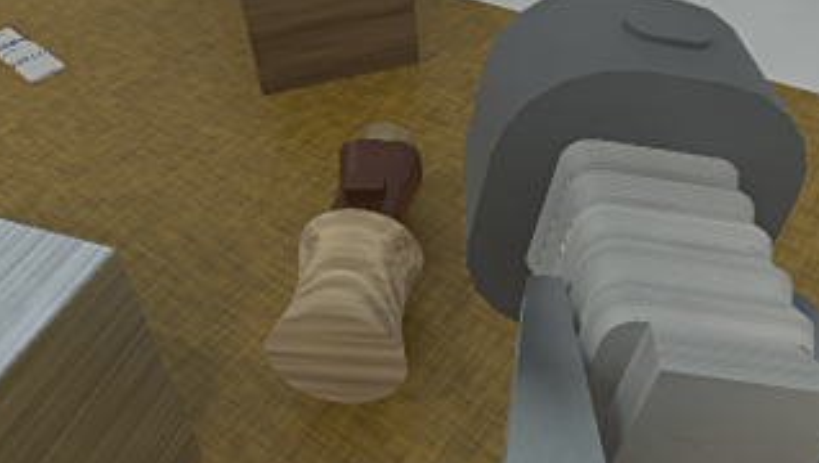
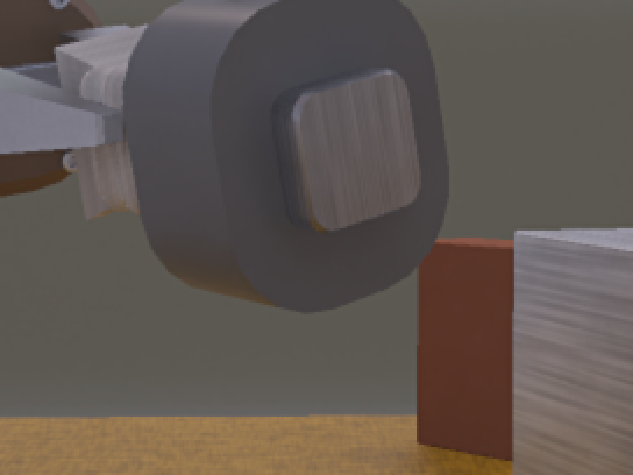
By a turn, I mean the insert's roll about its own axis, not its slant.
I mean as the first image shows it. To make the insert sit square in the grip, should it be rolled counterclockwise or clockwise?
counterclockwise
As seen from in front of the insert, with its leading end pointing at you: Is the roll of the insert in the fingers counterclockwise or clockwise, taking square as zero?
counterclockwise
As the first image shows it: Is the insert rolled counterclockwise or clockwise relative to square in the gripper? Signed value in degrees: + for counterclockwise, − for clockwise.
-6.0
